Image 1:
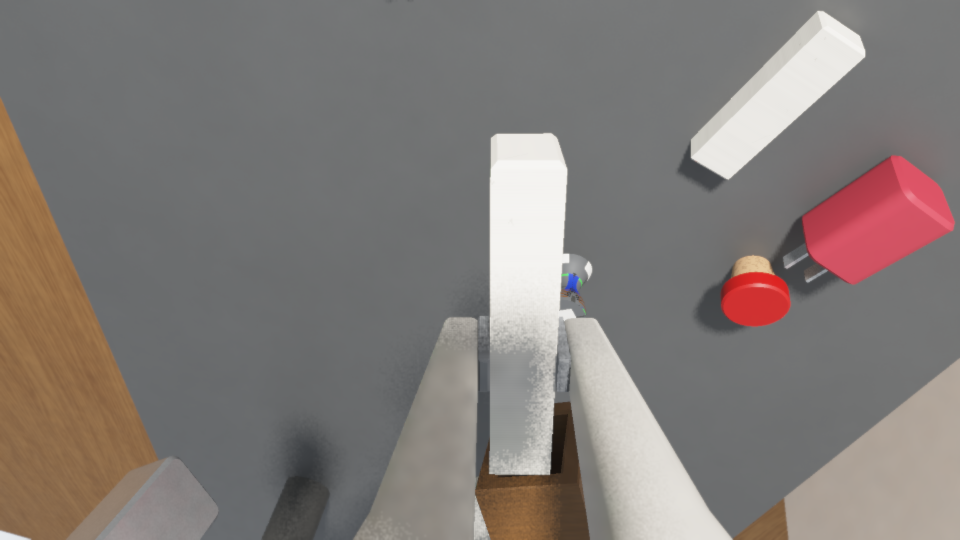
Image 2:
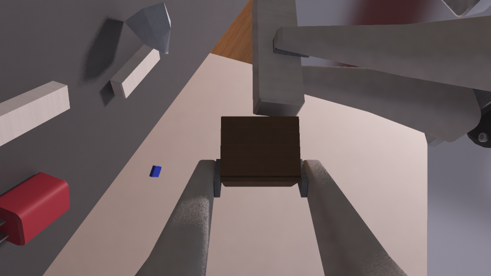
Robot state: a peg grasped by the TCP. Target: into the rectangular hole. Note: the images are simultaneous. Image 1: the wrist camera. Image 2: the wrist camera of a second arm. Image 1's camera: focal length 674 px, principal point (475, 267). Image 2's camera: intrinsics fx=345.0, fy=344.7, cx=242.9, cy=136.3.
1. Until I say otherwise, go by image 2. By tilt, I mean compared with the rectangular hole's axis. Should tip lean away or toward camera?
away
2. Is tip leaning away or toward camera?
toward
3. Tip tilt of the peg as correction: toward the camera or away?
As correction, the tip should be tilted 15° away from the camera.
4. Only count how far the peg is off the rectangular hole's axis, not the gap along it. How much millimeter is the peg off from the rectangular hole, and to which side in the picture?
8.1 mm to the right
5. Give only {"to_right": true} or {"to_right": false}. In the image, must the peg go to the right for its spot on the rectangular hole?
{"to_right": false}
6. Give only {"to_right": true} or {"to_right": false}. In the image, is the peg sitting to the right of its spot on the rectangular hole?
{"to_right": true}
